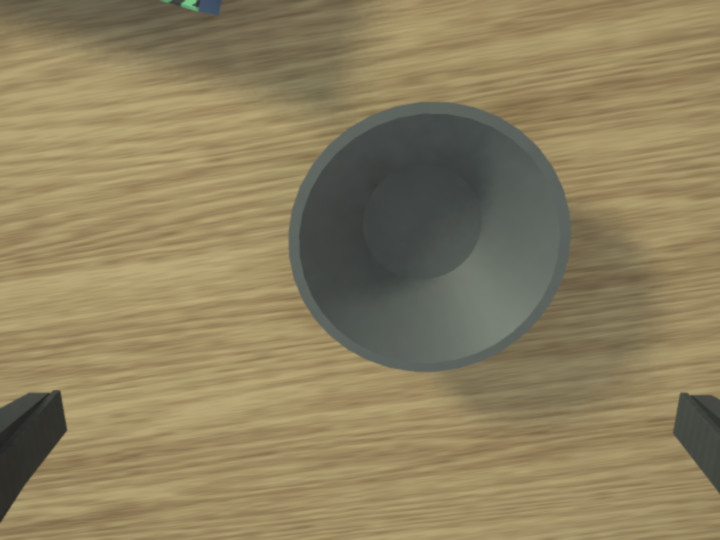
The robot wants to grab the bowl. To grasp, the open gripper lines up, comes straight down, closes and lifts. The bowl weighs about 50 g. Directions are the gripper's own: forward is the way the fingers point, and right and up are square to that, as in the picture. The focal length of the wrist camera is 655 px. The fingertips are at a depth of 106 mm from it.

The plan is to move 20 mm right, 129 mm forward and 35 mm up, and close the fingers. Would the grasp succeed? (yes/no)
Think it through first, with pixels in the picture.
Open fingertips: (279, 112) and (579, 111)
Their height above the table: 12 mm
Way in: clear.
The fingers overlap it by 20 mm from their tips.
They meet a corner or a slope.
That's too steep for friction to hold.
Answer: no
